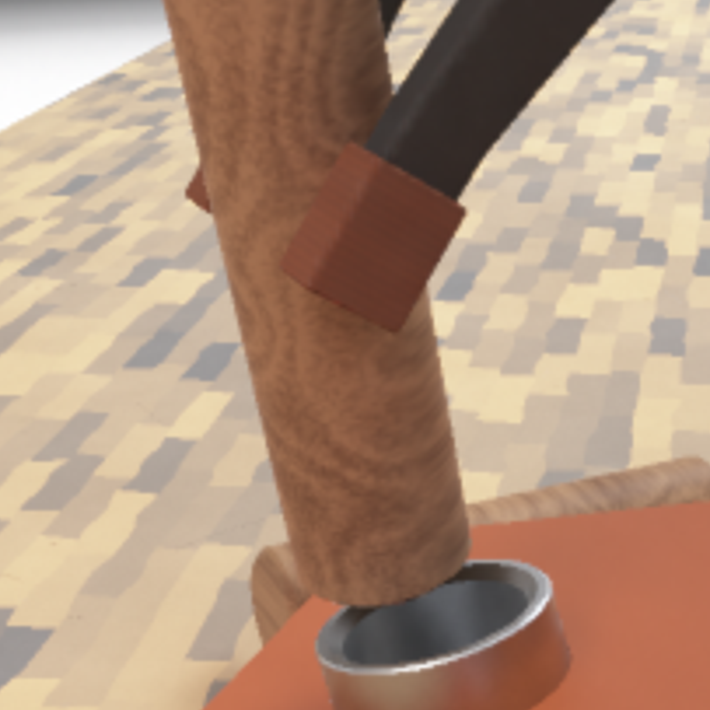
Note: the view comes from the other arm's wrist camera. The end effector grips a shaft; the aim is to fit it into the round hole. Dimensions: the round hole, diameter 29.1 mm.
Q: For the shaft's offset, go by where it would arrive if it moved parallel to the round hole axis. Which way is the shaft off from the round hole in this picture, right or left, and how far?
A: Left, 4.6 mm
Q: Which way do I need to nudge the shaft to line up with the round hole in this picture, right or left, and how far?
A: Right, 4.6 mm
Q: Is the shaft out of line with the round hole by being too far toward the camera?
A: No
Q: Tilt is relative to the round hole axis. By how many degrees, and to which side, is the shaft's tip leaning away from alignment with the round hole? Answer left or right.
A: 5 degrees, left
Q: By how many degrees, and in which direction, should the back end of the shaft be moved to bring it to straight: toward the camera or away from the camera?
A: 13°, away from the camera
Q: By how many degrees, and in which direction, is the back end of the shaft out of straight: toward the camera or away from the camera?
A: 13°, toward the camera
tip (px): [385, 562]
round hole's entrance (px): [431, 611]
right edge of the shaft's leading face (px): [460, 545]
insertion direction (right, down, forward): [0.28, 0.93, 0.25]
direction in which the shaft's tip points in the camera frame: [0.18, 0.87, 0.46]
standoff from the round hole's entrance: 4.7 mm
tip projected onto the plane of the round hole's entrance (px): [393, 588]
